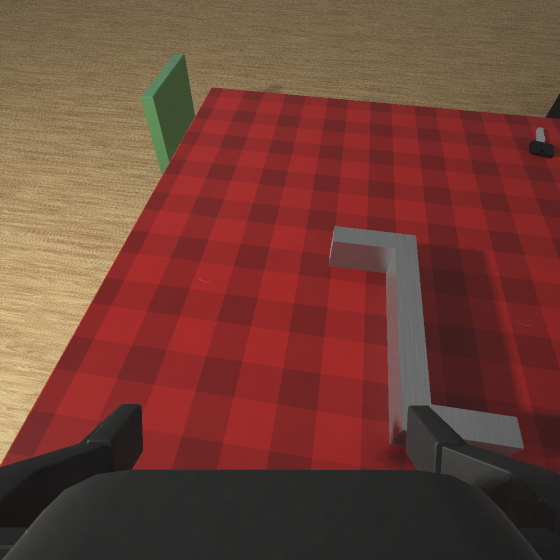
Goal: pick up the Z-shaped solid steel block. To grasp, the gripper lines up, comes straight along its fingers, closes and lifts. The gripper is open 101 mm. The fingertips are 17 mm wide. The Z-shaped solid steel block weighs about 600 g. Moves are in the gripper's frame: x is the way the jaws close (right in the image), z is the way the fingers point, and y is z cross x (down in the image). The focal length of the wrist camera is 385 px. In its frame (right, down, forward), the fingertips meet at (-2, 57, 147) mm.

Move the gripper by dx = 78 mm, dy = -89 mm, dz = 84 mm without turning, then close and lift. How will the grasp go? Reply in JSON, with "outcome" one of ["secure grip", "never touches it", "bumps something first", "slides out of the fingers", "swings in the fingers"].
{"outcome": "never touches it"}
